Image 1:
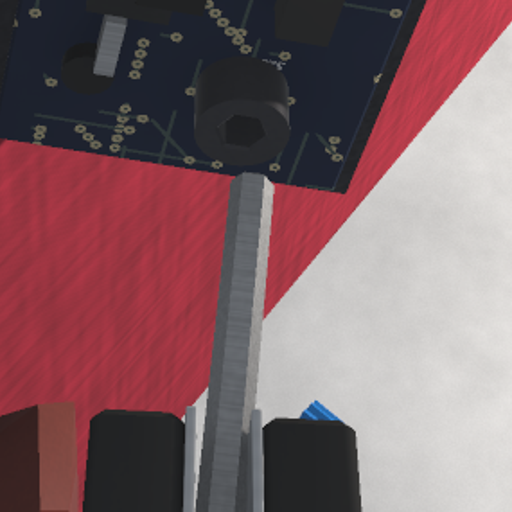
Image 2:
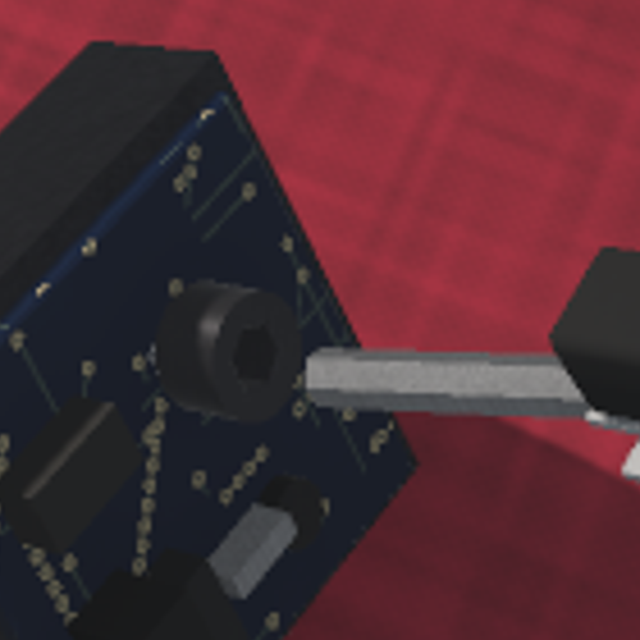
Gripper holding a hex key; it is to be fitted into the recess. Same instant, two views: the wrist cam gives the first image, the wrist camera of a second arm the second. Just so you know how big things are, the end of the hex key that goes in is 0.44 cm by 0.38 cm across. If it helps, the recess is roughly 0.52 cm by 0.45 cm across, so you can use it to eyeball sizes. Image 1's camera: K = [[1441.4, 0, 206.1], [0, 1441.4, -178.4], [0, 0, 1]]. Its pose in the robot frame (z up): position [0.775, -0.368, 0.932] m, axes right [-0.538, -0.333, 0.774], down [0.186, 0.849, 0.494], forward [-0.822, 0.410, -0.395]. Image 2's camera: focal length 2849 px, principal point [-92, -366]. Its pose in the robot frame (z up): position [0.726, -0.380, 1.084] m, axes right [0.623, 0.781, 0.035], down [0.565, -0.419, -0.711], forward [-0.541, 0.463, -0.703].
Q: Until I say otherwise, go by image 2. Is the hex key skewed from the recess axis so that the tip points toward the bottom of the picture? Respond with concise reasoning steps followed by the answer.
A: Tip at [315, 377]
10 mm back along its center line: [435, 381]
If it were straight, that would be at [419, 398]
The difference has a component of 19.6 px toward the top of the picture
At about 14.17 px/mm, that's 19.6 / 14.17 = 1.4 mm
Its tail end leans asin(1.4 / 10) = 8° that way, so its tip points toward the bottom of the picture
Answer: Yes
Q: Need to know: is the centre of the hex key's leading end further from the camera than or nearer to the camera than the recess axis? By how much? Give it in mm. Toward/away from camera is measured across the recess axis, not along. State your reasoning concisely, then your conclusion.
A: Image 2: tip at [315, 377], recess at [257, 357]
Image 1: tip at [252, 181], recess at [241, 133]
Let g be the gap along the axis, d the offset away from image 2's camera, and s the offset downward in image 2
s ≈ 0.6 mm
In image 2 it looks 4.5 mm out along the axis: 0.73 g + 0.68 d = 4.5
In image 1 it looks 1.0 mm across the axis (right is positive): -0.88 d - 0.47 s = 1.0
Solving: g = 7.5 mm, d = -1.5 mm
Answer: Nearer, 1.5 mm
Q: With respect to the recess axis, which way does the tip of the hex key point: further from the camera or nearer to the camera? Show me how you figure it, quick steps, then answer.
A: Tip at [315, 377]
10 mm back along its center line: [435, 381]
If it were straight, that would be at [419, 398]
The difference has a component of 16.7 px further from the camera
At about 8.99 px/mm, that's 16.7 / 8.99 = 1.9 mm
Its tail end leans asin(1.9 / 10) = 11° that way, so its tip points nearer to the camera
Answer: Nearer
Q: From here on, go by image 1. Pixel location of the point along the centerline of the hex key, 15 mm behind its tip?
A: [238, 326]
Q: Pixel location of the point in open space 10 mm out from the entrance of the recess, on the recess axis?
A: [242, 209]
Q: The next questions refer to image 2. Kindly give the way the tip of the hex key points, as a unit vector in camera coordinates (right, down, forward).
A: [-0.78, 0.12, 0.61]
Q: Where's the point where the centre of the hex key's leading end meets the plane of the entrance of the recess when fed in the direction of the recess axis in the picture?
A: [243, 362]
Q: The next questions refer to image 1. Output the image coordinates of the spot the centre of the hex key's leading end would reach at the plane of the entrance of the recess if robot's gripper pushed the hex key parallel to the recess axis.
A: [251, 125]
